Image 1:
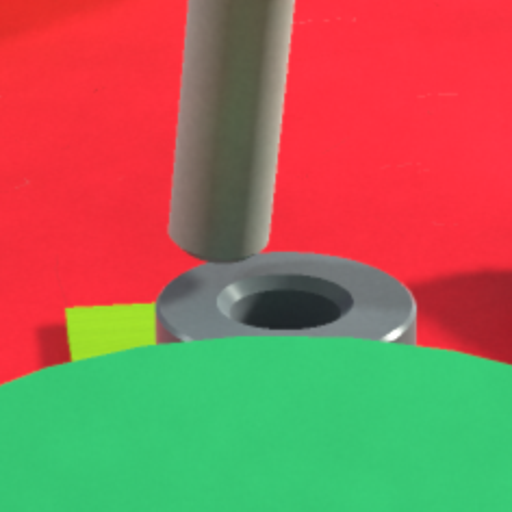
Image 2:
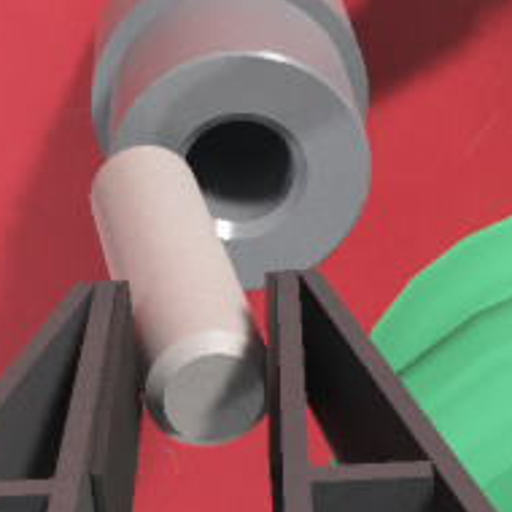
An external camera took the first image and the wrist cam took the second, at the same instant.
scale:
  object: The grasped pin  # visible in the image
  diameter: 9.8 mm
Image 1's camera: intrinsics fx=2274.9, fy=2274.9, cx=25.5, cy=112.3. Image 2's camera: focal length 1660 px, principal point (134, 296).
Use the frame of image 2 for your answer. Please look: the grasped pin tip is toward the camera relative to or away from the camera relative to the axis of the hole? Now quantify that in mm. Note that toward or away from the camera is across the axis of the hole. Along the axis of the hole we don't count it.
1 mm toward

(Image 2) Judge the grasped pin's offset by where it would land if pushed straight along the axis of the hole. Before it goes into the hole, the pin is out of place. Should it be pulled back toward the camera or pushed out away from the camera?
Pushed out

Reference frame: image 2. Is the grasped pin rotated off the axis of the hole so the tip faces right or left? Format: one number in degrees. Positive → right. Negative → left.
-8

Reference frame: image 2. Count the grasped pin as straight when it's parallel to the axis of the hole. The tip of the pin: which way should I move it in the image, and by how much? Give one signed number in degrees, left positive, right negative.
-8°

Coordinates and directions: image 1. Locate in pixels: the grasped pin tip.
(217, 245)

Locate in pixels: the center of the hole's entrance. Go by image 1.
(284, 301)

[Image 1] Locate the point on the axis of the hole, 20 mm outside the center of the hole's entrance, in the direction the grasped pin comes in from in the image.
(283, 103)

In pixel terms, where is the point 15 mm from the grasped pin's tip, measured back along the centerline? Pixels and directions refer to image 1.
(230, 106)

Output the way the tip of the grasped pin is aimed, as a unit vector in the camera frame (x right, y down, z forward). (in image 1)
[-0.05, 0.90, 0.43]

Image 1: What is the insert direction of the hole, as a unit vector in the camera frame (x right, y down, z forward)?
[0.04, 0.94, 0.33]

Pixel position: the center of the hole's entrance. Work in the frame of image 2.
(239, 177)

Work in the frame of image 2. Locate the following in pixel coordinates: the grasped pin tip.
(141, 190)

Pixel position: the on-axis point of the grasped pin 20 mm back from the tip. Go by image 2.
(176, 288)

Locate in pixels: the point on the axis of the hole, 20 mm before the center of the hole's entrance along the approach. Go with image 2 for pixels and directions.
(252, 274)

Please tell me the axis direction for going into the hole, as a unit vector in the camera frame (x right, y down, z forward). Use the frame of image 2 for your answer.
[0.00, -0.47, 0.88]

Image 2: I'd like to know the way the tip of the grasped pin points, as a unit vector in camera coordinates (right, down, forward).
[-0.14, -0.46, 0.88]

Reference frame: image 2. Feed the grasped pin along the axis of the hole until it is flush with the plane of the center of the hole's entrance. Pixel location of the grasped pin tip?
(141, 176)

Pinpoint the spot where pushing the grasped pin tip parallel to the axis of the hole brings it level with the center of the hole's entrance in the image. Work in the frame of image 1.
(217, 273)
